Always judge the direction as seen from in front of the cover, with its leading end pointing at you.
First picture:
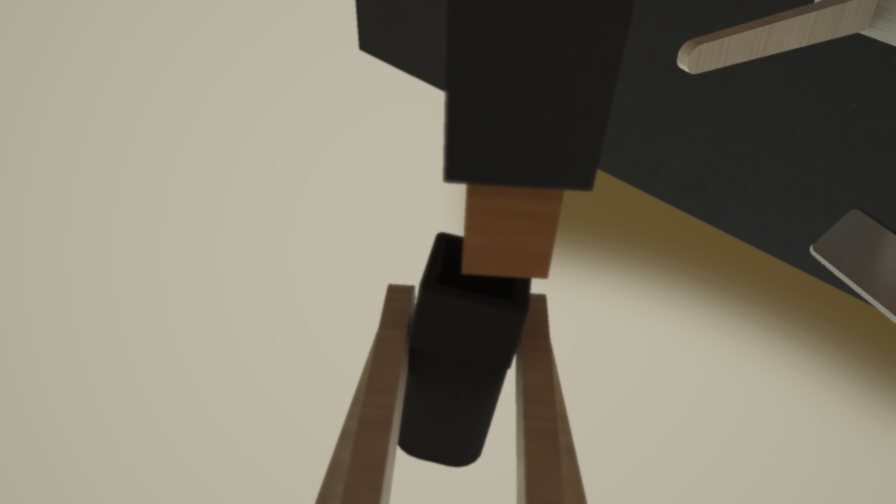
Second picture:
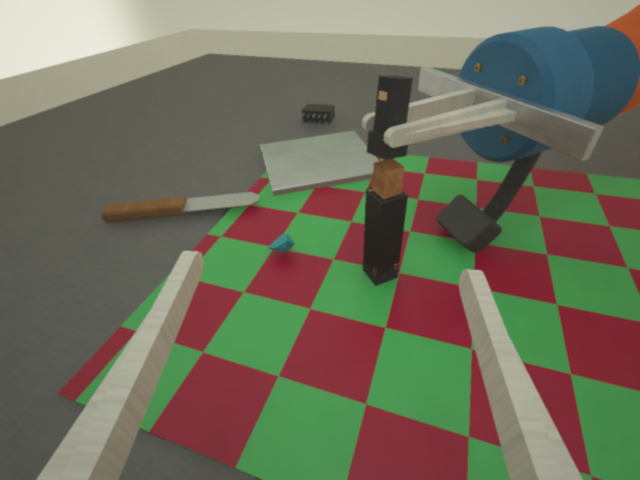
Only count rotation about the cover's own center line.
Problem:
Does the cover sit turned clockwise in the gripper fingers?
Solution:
yes
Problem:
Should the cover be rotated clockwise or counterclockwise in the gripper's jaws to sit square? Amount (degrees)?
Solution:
counterclockwise, 6 degrees
